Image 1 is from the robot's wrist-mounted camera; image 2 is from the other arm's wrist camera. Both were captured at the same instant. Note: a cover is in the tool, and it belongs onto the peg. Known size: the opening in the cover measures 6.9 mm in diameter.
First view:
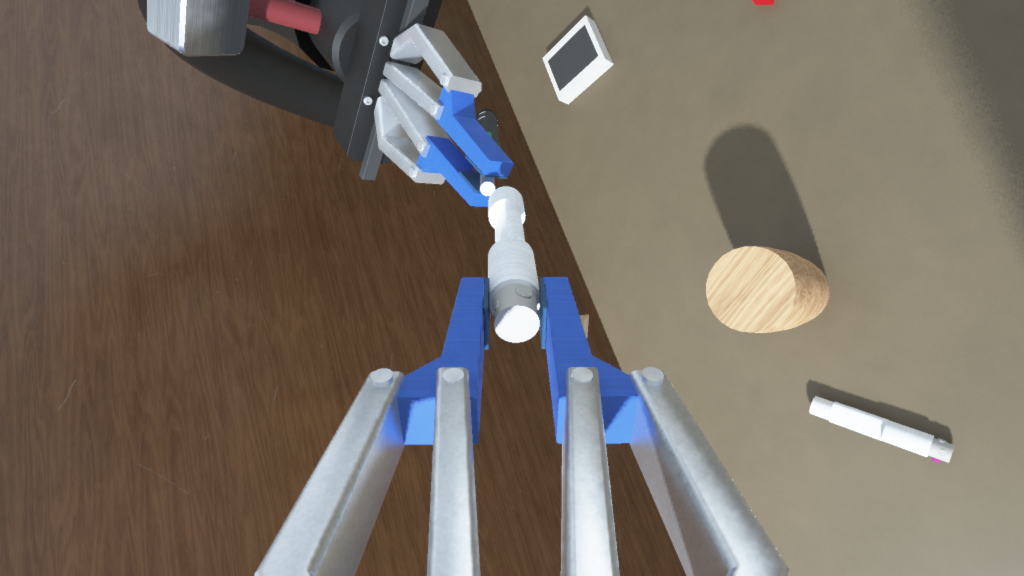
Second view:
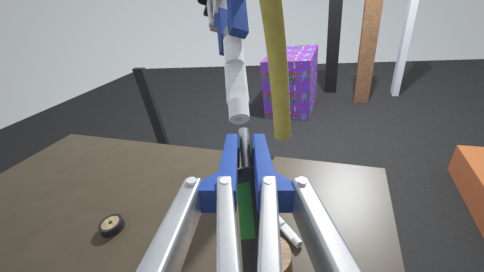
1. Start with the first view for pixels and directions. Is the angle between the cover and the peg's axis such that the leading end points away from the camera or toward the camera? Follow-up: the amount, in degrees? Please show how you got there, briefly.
Leading end at (505, 202)
50 mm back along its center line: (511, 260)
If it were straight, that would be at (511, 260)
The difference has a component of 0.0 px away from the camera
At about 2.58 px/mm, that's 0.0 / 2.58 = 0.0 mm
Its back end leans asin(0.0 / 50) = 0° that way
=> 0 degrees
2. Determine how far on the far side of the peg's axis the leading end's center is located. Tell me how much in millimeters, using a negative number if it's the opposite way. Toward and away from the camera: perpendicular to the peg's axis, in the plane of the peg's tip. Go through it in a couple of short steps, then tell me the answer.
The first view: leading end at (505, 202), peg at (487, 188)
The second view: leading end at (239, 119), peg at (243, 129)
Let g be the gap along the axis, d the offset away from the first view's camera, and s the offset to the right in the first view
s ≈ 7.4 mm
In the first view it looks 5.7 mm out along the axis: 0.36 g + 0.93 d - 0.04 s = 5.7
In the second view it looks 7.3 mm out along the axis: 0.89 g - 0.21 d - 0.4 s = 7.3
Solving: g = 12.0 mm, d = 1.8 mm
=> 1.8
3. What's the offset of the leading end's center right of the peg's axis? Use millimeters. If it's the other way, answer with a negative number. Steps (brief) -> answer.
Leading end at (505, 202), peg at (487, 188)
Gap along the axis ≈ 11.9 mm
Pushed straight on, it lands at (504, 191)
Its miss has a component of 17.0 px right
Scale that way ≈ 2.28 px/mm
Offset = 17.0 / 2.28 = 7.5 mm
=> 7.5
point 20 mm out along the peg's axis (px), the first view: (487, 207)
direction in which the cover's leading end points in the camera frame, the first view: [-0.05, -0.53, 0.84]
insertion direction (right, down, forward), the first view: [-0.05, -0.53, 0.84]
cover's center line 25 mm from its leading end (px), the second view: (236, 90)
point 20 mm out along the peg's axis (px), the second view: (240, 103)
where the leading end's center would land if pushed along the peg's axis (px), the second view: (240, 134)
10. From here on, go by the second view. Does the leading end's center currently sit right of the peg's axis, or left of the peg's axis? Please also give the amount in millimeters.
1.9 mm left
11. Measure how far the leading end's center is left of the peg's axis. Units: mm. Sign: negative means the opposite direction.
1.9
